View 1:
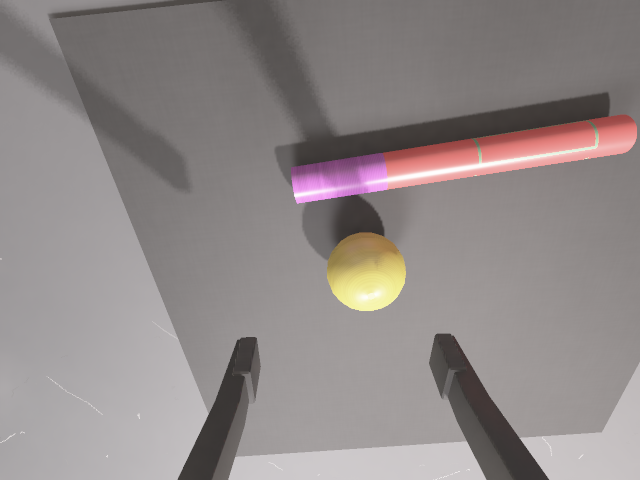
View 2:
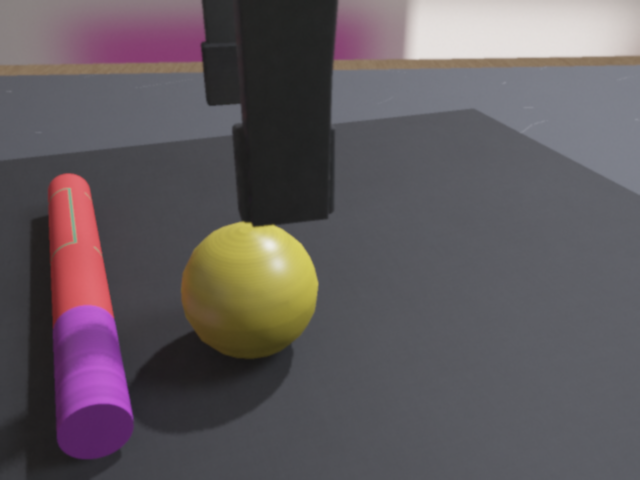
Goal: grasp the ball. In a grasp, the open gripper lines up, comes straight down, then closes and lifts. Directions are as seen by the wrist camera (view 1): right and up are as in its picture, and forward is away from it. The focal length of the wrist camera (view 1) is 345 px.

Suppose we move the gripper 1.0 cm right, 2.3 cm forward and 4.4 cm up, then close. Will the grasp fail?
Yes

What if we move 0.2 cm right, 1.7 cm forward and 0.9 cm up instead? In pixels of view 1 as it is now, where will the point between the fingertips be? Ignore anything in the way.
(347, 314)

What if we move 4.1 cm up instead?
(345, 237)

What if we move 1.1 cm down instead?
(345, 380)

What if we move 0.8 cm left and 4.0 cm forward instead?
(323, 323)
